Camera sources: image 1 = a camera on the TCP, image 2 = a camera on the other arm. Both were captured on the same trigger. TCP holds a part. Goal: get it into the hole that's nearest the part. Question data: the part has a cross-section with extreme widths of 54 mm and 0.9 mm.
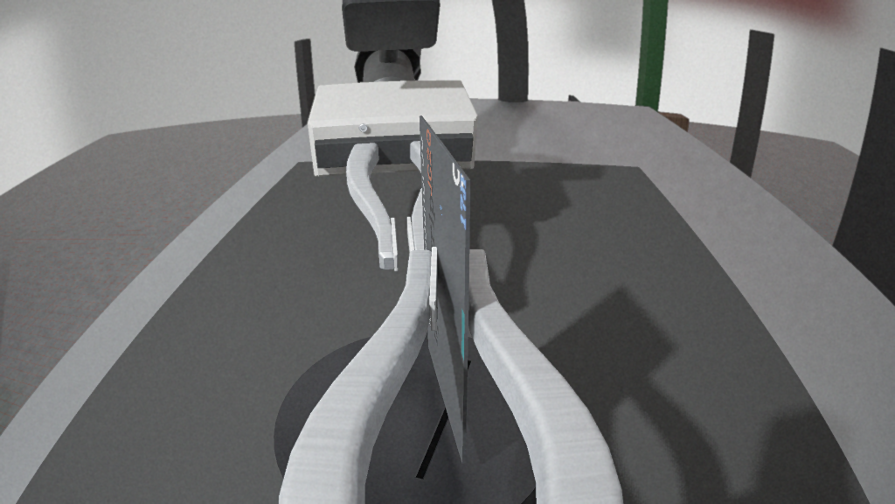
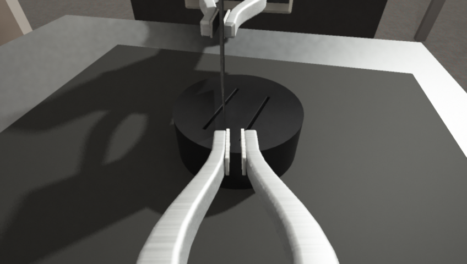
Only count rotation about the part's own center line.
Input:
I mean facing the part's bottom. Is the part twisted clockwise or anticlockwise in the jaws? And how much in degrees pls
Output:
clockwise, 12°
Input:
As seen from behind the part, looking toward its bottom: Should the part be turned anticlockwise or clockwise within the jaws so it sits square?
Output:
clockwise
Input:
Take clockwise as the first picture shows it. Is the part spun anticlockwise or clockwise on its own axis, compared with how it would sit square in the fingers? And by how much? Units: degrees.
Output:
anticlockwise, 12°
